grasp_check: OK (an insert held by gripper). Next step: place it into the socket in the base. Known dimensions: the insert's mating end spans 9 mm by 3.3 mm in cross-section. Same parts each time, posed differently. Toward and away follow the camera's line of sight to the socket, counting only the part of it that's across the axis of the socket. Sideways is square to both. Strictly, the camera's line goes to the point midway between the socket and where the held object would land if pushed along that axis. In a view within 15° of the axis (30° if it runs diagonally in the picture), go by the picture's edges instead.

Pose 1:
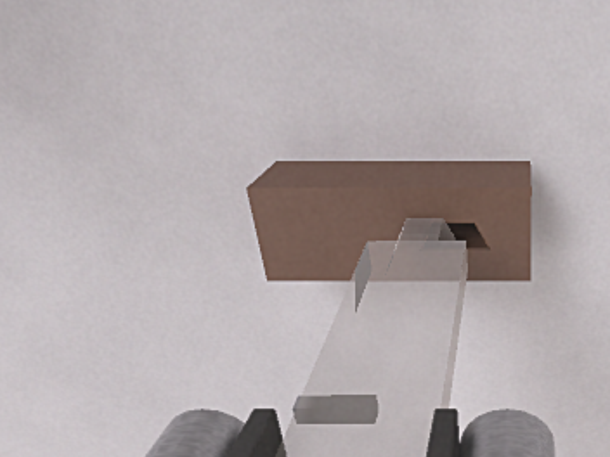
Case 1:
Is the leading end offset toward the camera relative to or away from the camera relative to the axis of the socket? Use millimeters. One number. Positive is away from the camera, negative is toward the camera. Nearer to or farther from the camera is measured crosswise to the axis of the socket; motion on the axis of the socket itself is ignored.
-0.3
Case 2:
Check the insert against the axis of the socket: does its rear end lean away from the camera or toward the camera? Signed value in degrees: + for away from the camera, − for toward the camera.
+3
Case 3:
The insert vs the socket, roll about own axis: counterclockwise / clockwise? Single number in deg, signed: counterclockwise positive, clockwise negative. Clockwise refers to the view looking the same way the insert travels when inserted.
0

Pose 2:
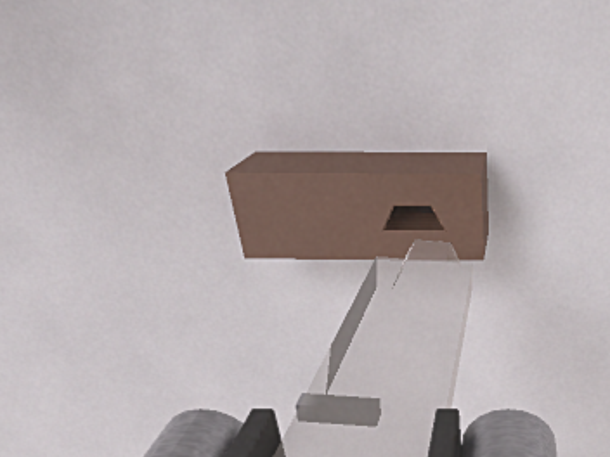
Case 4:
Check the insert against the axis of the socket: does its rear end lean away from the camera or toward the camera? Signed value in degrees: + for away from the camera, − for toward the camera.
0
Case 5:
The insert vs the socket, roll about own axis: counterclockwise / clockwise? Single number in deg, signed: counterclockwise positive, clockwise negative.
-5

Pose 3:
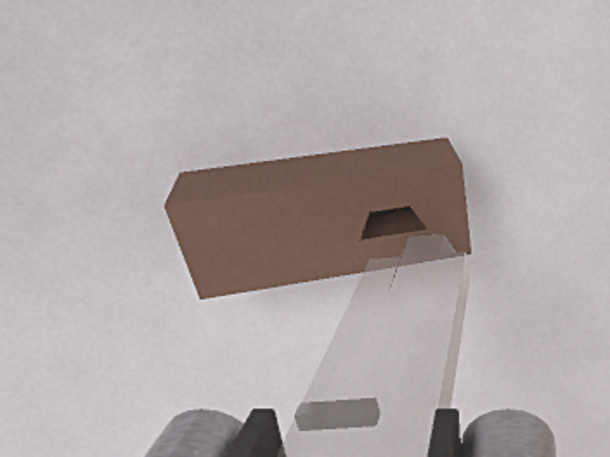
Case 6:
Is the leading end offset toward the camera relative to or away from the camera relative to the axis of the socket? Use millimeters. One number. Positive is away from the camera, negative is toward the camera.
+3.8
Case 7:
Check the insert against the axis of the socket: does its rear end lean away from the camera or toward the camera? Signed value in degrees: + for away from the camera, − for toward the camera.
-5
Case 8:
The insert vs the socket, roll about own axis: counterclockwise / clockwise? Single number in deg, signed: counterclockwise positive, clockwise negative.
+2

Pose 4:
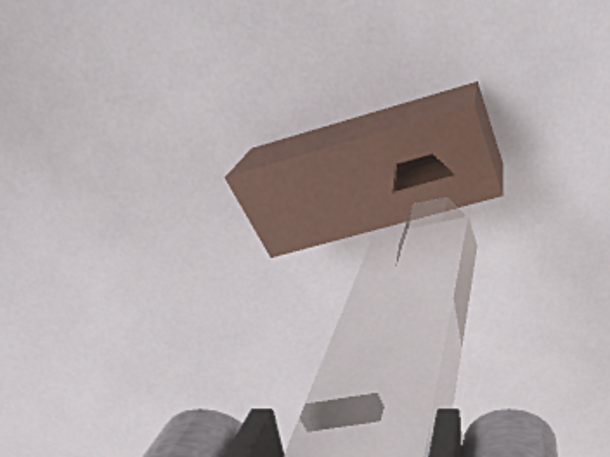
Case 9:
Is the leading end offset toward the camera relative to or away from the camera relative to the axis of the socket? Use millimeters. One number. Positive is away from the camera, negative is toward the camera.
+0.7
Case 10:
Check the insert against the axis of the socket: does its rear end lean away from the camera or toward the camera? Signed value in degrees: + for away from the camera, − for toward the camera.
+3
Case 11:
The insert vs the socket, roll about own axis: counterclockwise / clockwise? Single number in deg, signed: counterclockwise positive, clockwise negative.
-3

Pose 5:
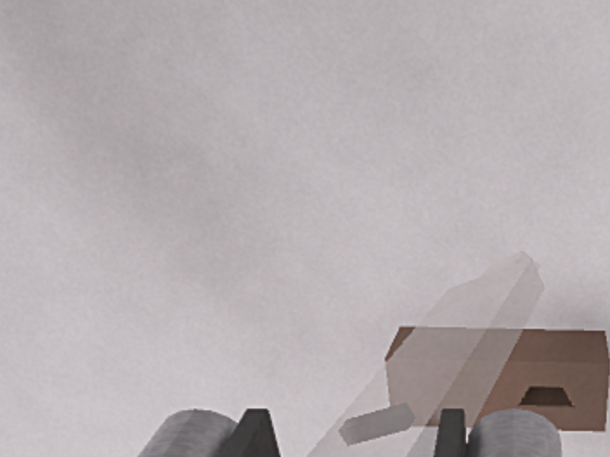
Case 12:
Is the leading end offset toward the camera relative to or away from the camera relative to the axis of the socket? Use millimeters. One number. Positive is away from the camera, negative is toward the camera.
-31.7
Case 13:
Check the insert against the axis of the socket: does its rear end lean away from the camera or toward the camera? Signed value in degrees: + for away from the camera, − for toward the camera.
+1
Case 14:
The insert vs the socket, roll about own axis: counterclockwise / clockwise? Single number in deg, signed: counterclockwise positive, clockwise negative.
+25

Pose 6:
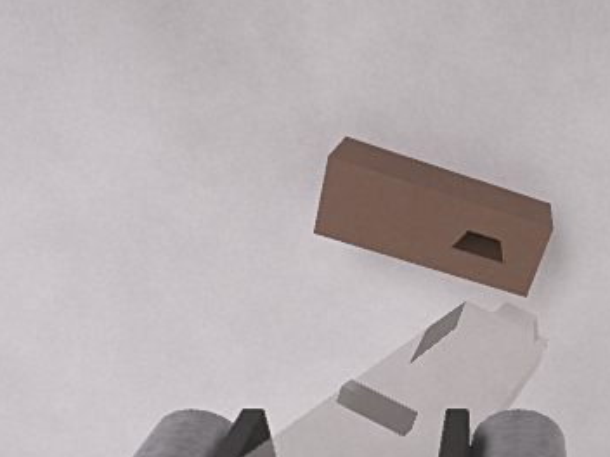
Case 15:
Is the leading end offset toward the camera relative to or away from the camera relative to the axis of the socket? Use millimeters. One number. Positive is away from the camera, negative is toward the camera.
+1.7
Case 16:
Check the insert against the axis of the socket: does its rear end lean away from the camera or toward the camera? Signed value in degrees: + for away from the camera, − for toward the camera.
-13
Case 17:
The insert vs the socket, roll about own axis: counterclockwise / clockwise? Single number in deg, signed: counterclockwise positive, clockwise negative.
-1
